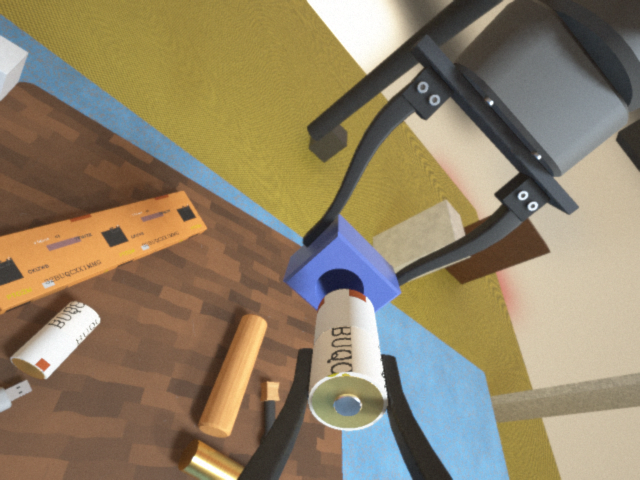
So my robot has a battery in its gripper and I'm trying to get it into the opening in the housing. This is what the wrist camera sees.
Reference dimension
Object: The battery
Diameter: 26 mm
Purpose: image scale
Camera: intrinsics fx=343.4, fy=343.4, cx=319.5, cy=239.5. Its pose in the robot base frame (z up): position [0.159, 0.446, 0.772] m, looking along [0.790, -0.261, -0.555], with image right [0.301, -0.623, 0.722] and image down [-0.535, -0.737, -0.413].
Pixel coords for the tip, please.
(345, 313)
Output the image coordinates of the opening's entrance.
(339, 290)
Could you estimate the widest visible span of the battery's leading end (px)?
56
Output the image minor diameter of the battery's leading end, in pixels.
47
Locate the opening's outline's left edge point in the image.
(314, 290)
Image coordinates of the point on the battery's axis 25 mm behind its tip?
(346, 350)
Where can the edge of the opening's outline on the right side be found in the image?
(364, 290)
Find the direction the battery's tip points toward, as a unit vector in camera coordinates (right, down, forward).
[0.05, -0.39, 0.92]
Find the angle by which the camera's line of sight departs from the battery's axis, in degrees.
35.2
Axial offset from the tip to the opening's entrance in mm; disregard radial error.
27 mm
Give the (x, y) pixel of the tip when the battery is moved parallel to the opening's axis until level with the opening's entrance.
(344, 284)
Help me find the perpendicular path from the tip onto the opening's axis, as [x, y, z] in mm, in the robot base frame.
[-1.4, -1.2, -4.3]
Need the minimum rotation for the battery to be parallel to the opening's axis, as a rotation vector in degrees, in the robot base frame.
[0, 1, -1]
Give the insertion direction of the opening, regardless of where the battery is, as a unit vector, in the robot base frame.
[0.95, 0.00, -0.32]
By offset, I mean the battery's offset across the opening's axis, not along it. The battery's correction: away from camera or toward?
Away from the camera.
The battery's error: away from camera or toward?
Toward the camera.
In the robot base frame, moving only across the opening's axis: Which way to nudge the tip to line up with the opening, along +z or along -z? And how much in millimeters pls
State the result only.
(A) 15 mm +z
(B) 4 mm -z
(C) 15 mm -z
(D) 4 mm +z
B
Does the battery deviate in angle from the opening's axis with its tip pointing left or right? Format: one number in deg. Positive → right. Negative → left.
0.0
